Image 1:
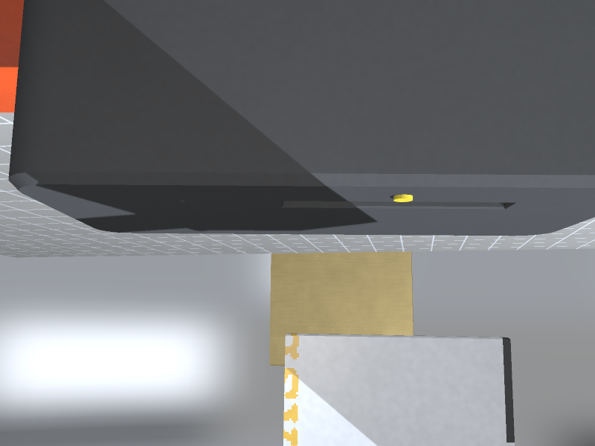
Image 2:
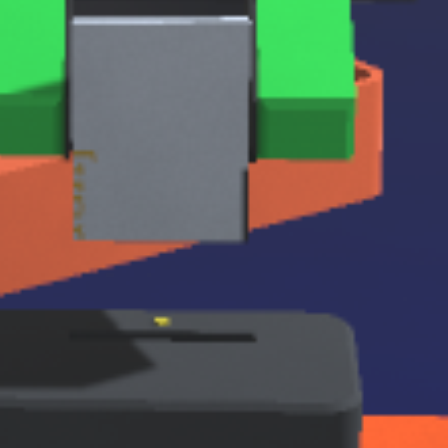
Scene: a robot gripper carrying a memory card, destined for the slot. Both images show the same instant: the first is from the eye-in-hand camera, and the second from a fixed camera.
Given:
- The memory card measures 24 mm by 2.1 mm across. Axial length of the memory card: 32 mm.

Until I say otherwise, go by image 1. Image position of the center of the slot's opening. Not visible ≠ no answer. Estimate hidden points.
(396, 205)

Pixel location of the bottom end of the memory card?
(396, 335)

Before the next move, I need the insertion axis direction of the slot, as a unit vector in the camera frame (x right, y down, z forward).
[0.01, -0.99, 0.17]

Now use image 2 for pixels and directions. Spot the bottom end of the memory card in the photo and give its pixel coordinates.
(160, 239)

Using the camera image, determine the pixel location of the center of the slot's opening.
(161, 335)

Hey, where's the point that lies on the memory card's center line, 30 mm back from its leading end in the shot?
(160, 33)

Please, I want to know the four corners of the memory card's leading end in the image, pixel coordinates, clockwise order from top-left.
(73, 236), (248, 236), (248, 241), (73, 241)

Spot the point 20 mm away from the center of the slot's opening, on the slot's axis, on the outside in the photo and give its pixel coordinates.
(162, 201)

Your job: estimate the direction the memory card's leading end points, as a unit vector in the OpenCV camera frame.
[0.05, 0.95, 0.32]

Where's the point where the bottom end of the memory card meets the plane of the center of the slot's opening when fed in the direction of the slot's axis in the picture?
(159, 335)

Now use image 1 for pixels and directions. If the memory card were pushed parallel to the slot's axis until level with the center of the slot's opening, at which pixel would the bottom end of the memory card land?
(393, 205)

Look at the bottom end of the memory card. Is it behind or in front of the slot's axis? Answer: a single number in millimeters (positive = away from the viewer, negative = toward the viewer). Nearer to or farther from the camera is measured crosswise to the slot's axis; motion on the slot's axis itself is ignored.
0

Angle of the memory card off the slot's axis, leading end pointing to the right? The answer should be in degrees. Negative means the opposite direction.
1
